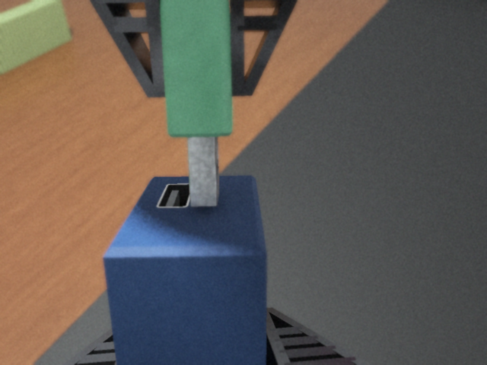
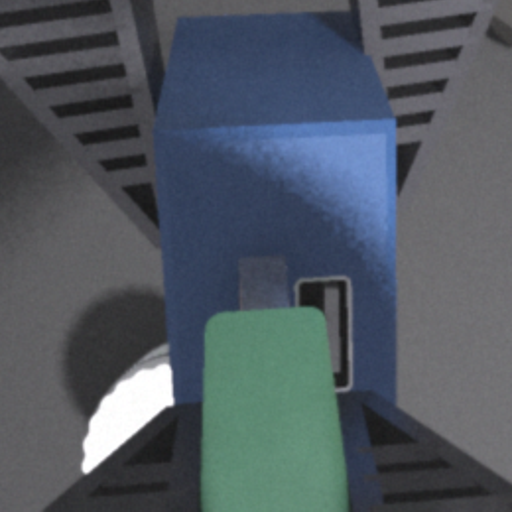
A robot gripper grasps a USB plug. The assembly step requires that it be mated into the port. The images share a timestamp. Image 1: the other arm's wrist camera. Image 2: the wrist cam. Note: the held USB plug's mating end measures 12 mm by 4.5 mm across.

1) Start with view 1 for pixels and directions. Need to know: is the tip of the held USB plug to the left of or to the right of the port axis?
Right
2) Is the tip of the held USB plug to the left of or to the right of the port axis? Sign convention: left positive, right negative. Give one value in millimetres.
-5.4
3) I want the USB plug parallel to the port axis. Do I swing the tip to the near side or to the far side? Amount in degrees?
6° to the far side
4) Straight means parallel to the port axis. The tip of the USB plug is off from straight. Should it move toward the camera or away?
away
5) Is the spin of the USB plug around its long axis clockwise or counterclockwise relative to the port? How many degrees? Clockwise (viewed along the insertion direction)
0°
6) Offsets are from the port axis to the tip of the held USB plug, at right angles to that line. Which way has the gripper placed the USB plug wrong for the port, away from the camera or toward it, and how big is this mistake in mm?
Toward the camera, 4.7 mm.
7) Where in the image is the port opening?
(176, 194)
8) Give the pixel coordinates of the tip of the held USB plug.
(206, 198)
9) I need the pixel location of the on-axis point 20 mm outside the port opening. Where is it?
(169, 87)
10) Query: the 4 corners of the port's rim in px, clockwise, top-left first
(168, 184), (192, 184), (185, 206), (157, 207)
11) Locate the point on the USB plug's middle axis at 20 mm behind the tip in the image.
(201, 84)
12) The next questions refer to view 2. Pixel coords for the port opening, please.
(324, 335)
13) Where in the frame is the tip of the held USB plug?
(263, 307)
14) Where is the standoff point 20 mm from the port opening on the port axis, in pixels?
(341, 462)
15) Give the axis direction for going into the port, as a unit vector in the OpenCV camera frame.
[-0.11, -0.28, 0.95]
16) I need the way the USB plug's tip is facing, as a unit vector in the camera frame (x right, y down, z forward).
[-0.12, -0.37, 0.92]
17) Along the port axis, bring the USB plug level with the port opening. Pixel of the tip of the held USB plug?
(263, 303)
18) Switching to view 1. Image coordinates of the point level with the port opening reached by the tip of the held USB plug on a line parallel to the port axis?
(206, 202)
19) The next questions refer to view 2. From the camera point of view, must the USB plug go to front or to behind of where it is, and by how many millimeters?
To behind, 4.4 mm
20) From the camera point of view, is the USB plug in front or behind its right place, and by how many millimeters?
In front, 4.4 mm
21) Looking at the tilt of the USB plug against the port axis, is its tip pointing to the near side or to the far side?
Near side
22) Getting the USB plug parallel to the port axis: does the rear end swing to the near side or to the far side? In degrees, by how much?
6° to the near side
